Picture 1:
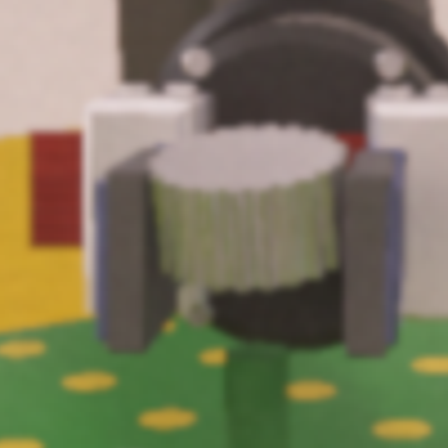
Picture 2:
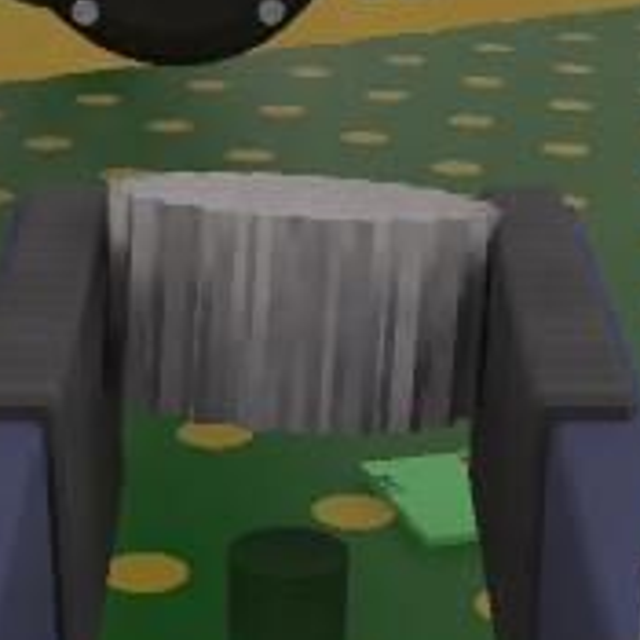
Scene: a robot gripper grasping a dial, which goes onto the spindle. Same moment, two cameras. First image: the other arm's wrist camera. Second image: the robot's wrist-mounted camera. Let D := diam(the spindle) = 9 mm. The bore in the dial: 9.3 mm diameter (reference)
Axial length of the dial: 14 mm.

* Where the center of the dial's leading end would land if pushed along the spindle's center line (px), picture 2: (286, 563)
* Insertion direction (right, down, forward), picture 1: [0.02, 0.96, 0.28]
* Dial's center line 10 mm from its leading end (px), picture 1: (249, 184)
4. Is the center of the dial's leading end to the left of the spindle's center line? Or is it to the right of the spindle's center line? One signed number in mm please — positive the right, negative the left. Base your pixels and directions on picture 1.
0.3
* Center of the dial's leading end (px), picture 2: (290, 390)
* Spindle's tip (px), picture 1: (255, 351)
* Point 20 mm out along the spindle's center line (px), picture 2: (294, 293)
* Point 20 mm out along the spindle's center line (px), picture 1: (251, 209)
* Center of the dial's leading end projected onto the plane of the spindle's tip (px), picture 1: (257, 348)
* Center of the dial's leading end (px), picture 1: (255, 253)
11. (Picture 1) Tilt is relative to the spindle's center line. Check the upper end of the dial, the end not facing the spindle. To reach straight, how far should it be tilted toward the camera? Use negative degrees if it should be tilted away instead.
-9°
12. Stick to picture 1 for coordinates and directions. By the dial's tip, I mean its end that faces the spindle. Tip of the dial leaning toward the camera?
No
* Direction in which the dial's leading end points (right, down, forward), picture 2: [-0.06, 0.98, 0.19]
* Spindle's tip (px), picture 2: (288, 551)
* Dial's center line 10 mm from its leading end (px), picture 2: (300, 249)
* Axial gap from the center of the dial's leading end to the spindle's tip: 13.5 mm
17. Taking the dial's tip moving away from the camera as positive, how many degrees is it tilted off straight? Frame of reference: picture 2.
-9°
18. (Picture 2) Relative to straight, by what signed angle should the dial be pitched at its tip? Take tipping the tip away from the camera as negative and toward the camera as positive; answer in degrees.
-9°
